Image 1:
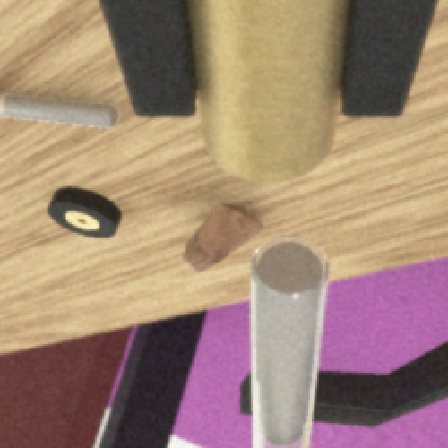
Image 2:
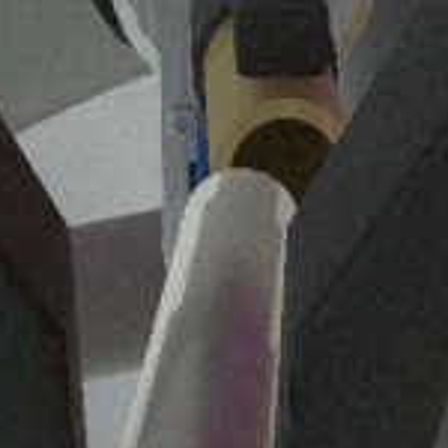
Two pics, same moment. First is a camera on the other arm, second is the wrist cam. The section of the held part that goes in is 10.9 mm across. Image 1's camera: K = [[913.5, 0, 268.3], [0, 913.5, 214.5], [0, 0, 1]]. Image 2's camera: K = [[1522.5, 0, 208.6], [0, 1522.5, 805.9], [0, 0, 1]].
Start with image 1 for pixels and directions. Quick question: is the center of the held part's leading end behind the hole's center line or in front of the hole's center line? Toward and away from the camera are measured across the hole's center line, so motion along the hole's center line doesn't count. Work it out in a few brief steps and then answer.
Image 1: tip at [290, 263], hole at [268, 127]
Image 2: tip at [241, 225], hole at [284, 177]
Let g be the gap along the axis, d the offset away from image 1's camera, and s the offset to the right in image 1
s ≈ 3.0 mm
In image 1 it looks 18.6 mm out along the axis: 0.59 g - 0.8 d + 0.02 s = 18.6
In image 2 it looks -4.7 mm across the axis (right is positive): 0.98 d + 0.2 s = -4.7
Solving: g = 24.1 mm, d = -5.4 mm
=> in front
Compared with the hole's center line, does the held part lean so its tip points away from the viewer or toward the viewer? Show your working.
Tip at [290, 263]
50 mm back along its center line: [282, 416]
If it were straight, that would be at [284, 390]
The difference has a component of 25.8 px toward the viewer
At about 5.28 px/mm, that's 25.8 / 5.28 = 4.9 mm
Its rear end leans asin(4.9 / 50) = 6° that way, so its tip points away from the viewer
=> away
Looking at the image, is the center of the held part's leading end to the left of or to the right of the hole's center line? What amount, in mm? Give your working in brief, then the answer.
Tip at [290, 263], hole at [268, 127]
Gap along the axis ≈ 23.9 mm
Pushed straight in, it lands at [294, 165]
Its miss has a component of 26.1 px to the right
Scale that way ≈ 8.61 px/mm
Offset = 26.1 / 8.61 = 3.0 mm
=> right, 3.0 mm
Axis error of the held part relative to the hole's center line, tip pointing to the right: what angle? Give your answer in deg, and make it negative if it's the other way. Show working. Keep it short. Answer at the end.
Tip at [290, 263]
50 mm back along its center line: [282, 416]
If it were straight, that would be at [284, 390]
The difference has a component of 1.9 px to the left
At about 5.48 px/mm, that's 1.9 / 5.48 = 0.3 mm
Its rear end leans asin(0.3 / 50) = 0° that way
=> 0
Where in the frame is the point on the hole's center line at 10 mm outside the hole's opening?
[268, 174]
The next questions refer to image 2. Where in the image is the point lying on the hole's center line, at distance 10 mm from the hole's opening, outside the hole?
[290, 208]
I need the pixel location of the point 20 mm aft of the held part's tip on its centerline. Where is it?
[226, 308]
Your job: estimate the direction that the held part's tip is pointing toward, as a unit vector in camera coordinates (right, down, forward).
[0.08, -0.64, 0.77]
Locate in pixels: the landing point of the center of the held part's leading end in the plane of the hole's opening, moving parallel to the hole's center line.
[233, 148]
